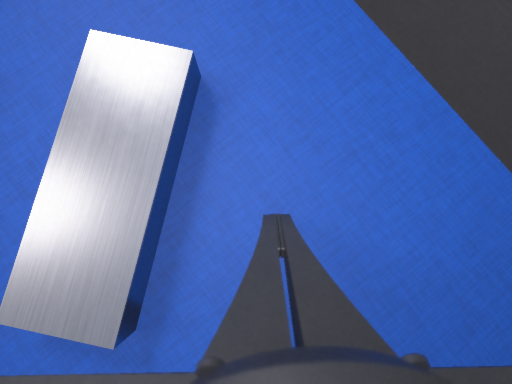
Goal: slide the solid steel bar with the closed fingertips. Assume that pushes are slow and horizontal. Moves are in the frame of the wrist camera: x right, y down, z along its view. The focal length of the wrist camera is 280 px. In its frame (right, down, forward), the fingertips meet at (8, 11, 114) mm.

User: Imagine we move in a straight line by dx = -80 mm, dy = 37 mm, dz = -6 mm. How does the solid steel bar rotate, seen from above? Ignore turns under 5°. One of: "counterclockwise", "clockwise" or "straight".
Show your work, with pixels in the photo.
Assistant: The push goes from (276, 217) to (69, 314).
In the photo, it goes mostly left.
The center of mass is at (113, 181). Projected to the push's height, it's at (107, 179).
The push's line passes below the center of mass.
Pushing left, below the center of mass, turns it clockwise.
Answer: clockwise

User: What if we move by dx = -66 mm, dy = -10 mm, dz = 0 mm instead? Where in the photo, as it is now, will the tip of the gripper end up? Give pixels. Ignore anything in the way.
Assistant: (113, 194)
